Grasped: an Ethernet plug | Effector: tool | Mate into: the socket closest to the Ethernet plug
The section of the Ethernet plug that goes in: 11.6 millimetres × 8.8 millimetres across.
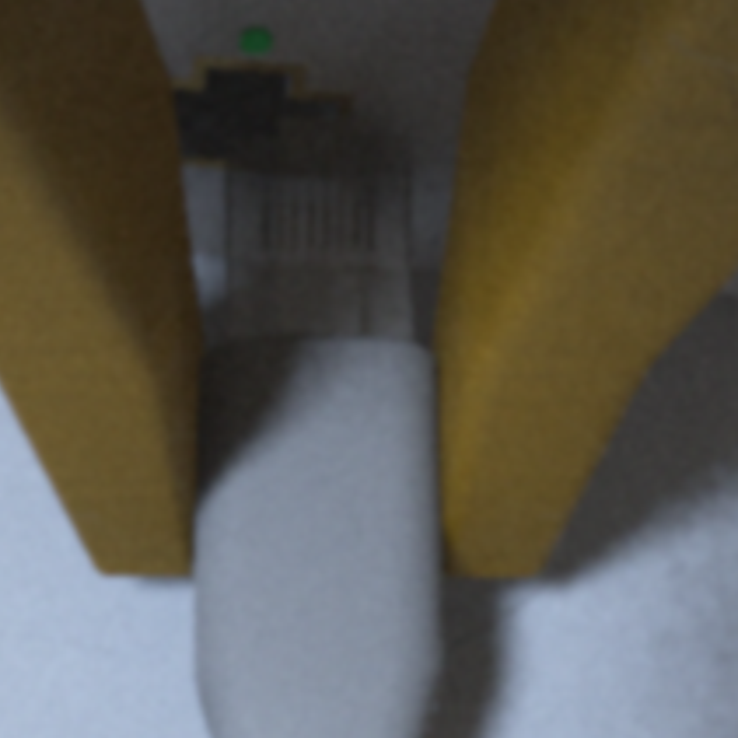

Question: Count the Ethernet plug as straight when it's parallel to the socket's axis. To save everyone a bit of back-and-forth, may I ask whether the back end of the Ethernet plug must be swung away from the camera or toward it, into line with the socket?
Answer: Toward

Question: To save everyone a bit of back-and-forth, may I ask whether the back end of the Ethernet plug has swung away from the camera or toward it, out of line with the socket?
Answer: Away

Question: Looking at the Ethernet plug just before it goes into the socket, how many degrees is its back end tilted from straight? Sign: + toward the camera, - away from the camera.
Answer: -2°

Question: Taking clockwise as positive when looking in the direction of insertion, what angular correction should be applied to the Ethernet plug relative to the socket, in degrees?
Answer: 9°

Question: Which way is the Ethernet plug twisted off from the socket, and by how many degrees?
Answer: Counterclockwise, 9°

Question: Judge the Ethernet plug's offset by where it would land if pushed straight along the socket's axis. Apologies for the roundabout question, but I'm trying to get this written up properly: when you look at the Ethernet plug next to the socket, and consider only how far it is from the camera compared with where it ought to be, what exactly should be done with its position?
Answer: Move it closer to the camera

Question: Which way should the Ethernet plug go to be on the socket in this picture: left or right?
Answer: left

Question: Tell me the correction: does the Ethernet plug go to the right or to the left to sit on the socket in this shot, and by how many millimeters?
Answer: To the left, 5.1 millimeters
